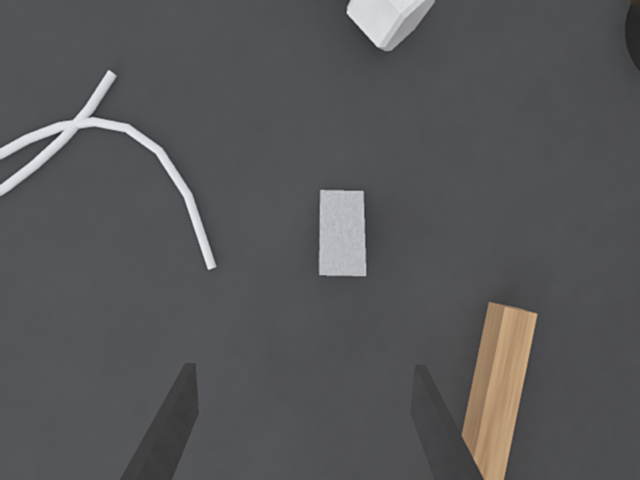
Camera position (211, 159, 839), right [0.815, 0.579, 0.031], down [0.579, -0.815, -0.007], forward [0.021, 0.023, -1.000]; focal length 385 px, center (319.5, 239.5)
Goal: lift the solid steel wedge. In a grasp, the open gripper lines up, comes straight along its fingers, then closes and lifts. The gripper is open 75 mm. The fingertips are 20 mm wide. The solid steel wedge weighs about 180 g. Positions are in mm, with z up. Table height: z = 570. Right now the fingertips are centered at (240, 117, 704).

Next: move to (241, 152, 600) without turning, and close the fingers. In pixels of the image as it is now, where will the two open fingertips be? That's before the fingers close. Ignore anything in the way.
(279, 279) and (399, 281)

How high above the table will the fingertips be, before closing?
30 mm

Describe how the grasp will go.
The fingers miss it, and close on air.
